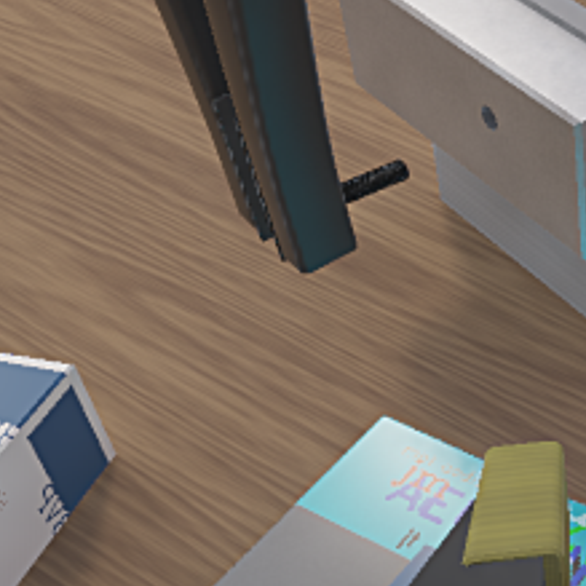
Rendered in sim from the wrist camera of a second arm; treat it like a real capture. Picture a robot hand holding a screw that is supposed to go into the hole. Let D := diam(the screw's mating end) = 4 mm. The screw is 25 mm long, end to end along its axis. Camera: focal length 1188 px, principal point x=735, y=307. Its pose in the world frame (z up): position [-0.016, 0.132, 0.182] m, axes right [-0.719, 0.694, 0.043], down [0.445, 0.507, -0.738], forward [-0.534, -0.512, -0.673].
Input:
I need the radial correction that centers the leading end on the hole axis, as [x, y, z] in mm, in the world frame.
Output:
[0.0, -0.1, 2.7]
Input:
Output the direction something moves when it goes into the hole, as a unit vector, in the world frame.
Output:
[-1.00, 0.00, 0.00]
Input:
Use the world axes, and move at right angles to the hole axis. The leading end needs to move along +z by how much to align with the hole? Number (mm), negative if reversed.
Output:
+2.7
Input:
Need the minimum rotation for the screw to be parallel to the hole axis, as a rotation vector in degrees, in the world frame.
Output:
[0, 4, -4]
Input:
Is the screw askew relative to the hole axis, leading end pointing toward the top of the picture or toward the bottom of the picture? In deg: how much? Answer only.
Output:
down, 1 degree
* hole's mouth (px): x=489, y=118
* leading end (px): x=403, y=169
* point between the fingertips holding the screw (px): x=300, y=237
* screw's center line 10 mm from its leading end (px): x=354, y=189
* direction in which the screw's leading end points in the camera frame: [0.67, -0.42, 0.62]
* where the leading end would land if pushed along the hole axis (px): x=490, y=130
